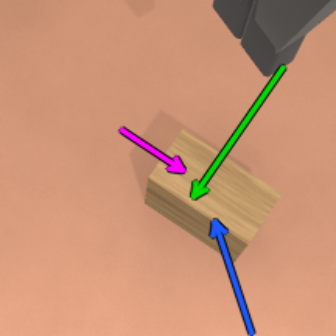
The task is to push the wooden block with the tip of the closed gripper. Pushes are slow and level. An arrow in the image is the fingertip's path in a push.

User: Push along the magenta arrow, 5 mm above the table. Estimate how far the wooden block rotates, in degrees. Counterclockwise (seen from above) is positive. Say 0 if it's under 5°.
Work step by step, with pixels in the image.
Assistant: The push goes from [122, 130] to [182, 170].
In the image, it goes mostly right.
The center of mass is at [209, 198]. Projected to the push's height, it's at [206, 206].
The push's line passes above the center of mass.
Pushing right, above the center of mass, turns it clockwise.
Answer: -21
